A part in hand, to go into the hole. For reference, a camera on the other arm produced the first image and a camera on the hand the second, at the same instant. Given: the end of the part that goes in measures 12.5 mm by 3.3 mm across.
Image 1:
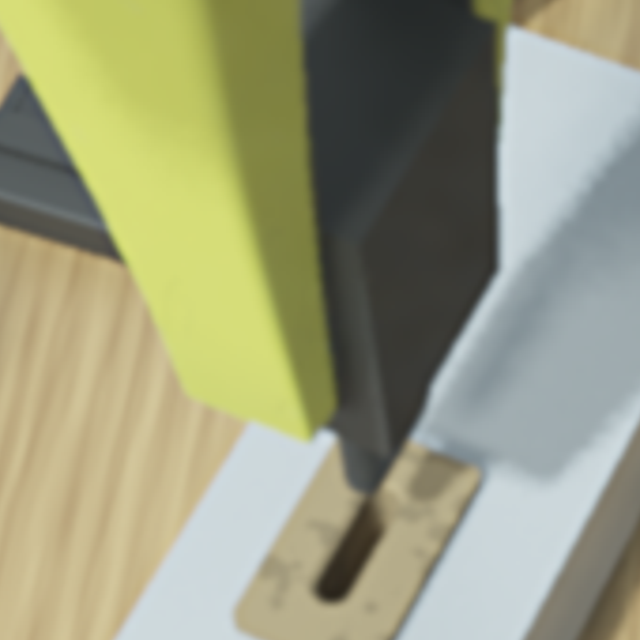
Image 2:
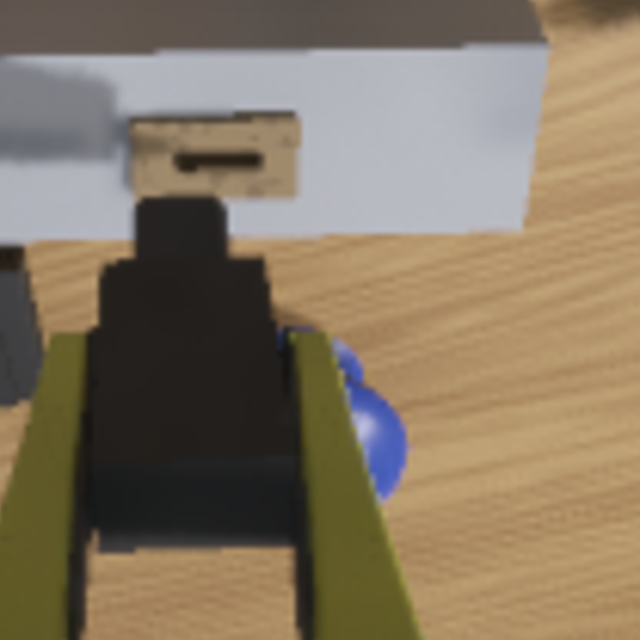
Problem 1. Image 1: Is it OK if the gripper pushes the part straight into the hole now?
No. Move the part 4.0 mm left and 3.5 mm closer to the camera. Then push it straight in.
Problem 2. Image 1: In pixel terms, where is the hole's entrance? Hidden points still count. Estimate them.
[357, 542]
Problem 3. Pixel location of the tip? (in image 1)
[389, 444]
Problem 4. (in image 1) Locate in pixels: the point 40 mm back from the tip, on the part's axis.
[347, 157]
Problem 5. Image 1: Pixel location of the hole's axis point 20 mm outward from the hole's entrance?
[338, 423]
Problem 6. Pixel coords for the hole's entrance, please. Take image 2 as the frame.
[215, 162]
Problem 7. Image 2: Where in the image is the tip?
[178, 203]
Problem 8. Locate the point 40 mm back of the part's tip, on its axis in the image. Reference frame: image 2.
[190, 451]
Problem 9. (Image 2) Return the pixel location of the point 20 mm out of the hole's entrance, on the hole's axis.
[221, 263]
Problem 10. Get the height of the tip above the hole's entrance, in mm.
9.9 mm
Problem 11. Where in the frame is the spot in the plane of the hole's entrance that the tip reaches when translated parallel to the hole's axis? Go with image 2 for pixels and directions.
[177, 155]
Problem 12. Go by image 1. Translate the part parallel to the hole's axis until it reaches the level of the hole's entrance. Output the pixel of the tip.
[397, 502]
